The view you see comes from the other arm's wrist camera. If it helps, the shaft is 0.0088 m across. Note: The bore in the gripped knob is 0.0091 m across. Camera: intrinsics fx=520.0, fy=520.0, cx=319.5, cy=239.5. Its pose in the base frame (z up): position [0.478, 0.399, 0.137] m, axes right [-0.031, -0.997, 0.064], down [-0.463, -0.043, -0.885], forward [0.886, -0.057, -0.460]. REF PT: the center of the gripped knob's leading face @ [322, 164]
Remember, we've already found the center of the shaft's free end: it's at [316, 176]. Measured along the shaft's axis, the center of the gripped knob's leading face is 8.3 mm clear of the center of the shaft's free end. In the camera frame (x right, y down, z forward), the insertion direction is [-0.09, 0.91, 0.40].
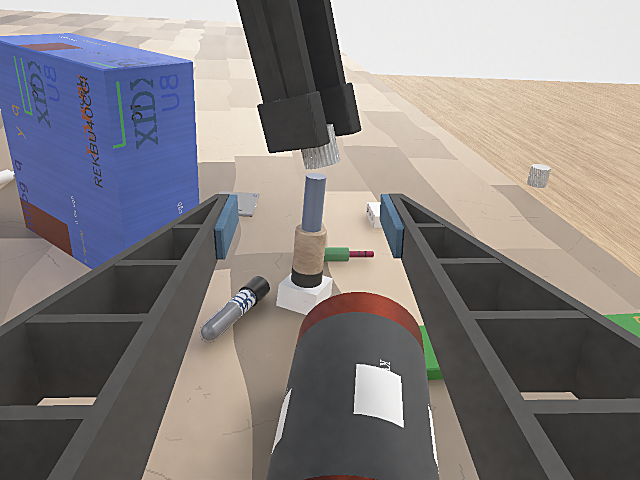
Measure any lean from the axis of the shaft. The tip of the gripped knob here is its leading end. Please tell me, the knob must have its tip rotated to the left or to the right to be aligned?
To the left.

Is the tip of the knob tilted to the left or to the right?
The tip is tilted to the right.

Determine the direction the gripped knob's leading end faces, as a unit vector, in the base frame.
[-0.18, -0.28, -0.94]

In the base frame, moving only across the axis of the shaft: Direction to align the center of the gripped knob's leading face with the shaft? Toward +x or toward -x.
+x

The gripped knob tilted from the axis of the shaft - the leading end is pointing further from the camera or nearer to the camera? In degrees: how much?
nearer, 6.3 degrees

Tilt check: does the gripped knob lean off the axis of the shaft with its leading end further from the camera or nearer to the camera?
nearer

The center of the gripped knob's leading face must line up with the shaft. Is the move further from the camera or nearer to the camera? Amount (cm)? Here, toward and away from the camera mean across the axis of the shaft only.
further, 1.1 cm

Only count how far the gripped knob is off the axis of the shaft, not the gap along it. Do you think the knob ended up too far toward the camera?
Yes

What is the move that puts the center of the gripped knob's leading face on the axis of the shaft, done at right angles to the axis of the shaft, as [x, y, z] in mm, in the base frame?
[11.2, 1.6, -0.7]

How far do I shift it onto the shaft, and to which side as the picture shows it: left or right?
2 mm to the left

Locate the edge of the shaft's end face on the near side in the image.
[315, 179]

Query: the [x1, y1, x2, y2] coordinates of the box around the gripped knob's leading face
[306, 160, 339, 169]

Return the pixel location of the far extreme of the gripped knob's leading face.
[323, 161]

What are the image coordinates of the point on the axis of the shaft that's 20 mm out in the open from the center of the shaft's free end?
[320, 128]

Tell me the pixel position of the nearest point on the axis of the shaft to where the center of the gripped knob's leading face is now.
[317, 156]

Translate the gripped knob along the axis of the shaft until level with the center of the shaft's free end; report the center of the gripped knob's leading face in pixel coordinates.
[320, 184]
